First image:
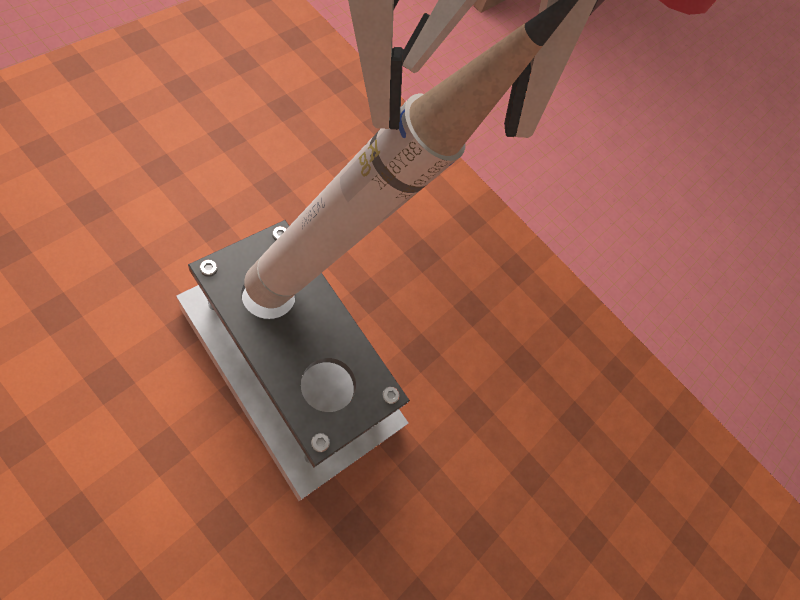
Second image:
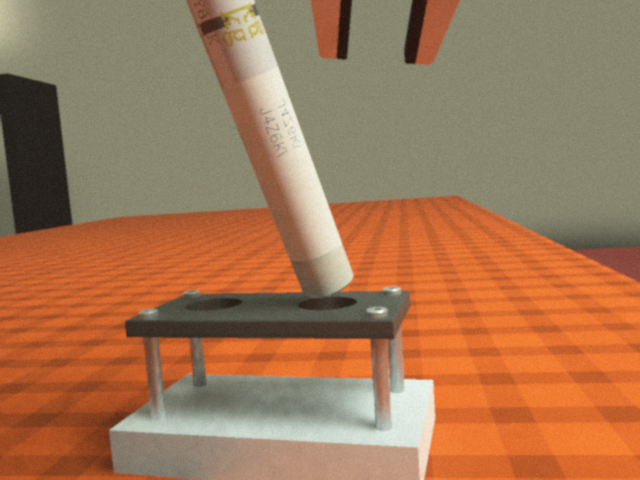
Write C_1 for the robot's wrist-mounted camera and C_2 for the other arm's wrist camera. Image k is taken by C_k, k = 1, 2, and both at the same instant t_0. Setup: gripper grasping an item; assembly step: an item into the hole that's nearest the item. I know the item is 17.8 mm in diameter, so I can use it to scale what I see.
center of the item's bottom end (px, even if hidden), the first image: (267, 286)
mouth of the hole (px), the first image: (268, 293)
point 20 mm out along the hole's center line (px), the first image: (270, 270)
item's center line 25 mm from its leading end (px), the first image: (296, 259)
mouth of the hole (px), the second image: (327, 303)
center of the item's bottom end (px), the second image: (328, 285)
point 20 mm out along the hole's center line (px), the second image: (323, 243)
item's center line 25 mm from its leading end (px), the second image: (303, 218)
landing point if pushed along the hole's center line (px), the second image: (329, 302)
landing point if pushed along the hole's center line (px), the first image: (266, 292)
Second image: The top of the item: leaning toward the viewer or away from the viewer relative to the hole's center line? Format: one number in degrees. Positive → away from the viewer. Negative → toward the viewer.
-14
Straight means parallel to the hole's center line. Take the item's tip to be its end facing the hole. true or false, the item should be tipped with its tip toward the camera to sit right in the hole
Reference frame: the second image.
true
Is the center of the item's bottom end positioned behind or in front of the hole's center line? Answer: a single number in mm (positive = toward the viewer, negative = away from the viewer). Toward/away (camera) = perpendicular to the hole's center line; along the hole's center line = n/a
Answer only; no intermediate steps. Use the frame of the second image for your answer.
0
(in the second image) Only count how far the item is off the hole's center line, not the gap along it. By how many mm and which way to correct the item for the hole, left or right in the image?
1 mm left
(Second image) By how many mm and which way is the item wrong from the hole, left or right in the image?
1 mm right
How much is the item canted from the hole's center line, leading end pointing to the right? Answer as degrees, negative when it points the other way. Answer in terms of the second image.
15
